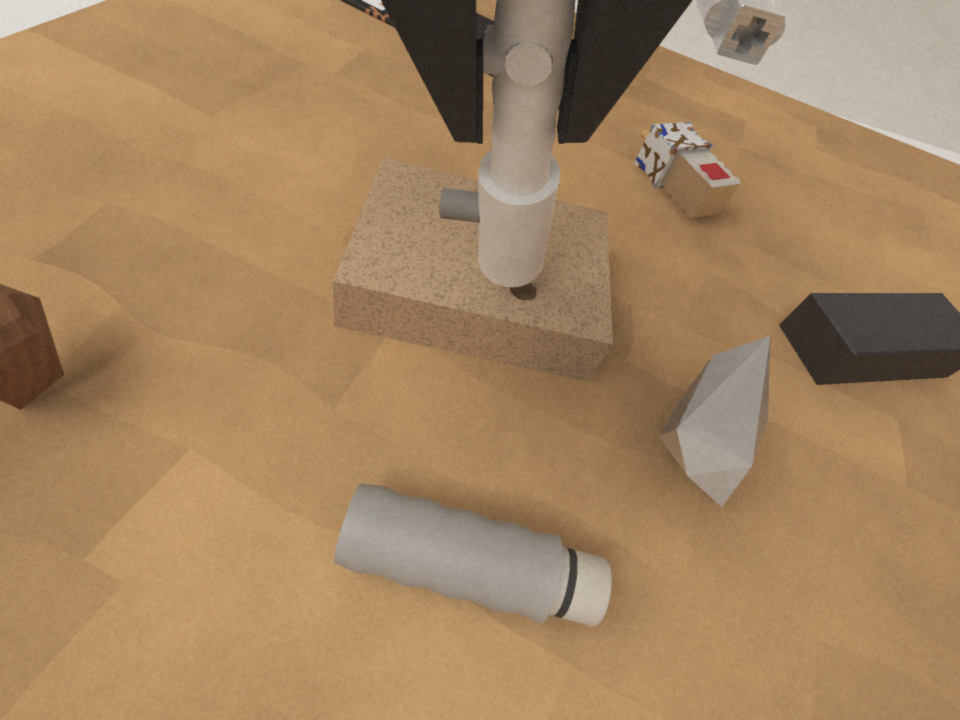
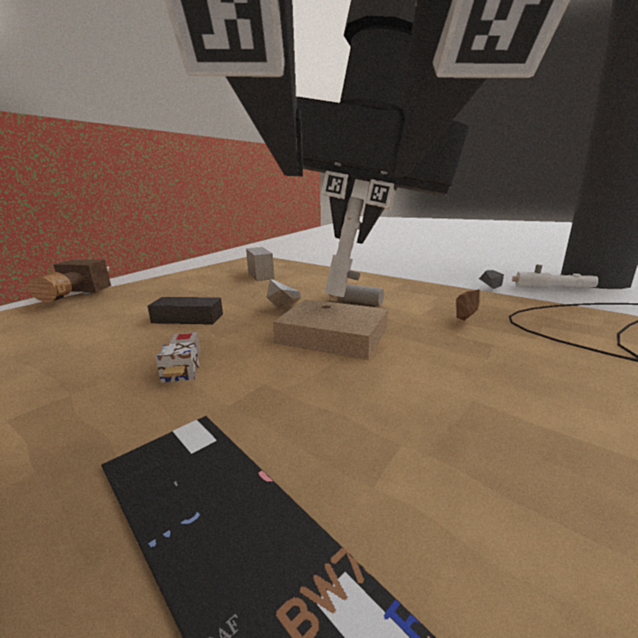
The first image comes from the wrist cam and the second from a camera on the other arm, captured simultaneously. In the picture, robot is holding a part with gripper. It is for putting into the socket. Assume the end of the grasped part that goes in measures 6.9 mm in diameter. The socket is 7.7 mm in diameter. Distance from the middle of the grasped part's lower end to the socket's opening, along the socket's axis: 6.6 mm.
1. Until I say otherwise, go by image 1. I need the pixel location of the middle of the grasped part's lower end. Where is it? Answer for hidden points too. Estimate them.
(509, 269)
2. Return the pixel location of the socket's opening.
(523, 289)
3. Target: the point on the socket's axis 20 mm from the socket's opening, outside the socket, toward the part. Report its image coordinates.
(544, 234)
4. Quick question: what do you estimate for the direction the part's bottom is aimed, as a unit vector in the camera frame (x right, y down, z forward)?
[0.00, 0.40, 0.92]
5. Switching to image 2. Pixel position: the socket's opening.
(326, 306)
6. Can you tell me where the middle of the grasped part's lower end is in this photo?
(332, 299)
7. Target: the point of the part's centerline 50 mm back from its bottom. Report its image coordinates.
(347, 239)
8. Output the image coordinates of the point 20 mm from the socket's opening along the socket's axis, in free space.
(325, 283)
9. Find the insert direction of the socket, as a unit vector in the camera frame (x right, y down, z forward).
[0.02, 0.93, 0.37]
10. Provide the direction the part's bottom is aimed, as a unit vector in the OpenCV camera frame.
[-0.23, 0.95, 0.20]
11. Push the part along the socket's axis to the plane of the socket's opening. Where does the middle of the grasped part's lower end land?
(332, 307)
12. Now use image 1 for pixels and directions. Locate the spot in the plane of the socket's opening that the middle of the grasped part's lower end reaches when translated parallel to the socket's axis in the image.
(504, 287)
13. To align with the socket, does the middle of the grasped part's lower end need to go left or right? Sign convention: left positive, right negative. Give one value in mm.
-5
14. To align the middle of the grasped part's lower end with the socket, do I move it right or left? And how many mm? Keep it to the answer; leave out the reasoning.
right, 5 mm
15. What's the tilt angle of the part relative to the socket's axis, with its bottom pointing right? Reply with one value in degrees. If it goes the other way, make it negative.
7
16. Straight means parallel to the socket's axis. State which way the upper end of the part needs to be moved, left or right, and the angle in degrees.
Right, 7 degrees
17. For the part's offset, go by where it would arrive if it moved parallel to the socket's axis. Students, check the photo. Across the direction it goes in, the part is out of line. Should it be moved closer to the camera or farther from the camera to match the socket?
Farther
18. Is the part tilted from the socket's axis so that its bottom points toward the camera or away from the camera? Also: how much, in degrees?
away, 16°
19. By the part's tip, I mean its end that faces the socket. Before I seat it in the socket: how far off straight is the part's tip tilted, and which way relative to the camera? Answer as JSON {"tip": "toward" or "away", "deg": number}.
{"tip": "away", "deg": 16}
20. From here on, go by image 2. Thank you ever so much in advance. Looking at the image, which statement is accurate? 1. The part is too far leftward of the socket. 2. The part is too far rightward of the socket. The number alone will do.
2
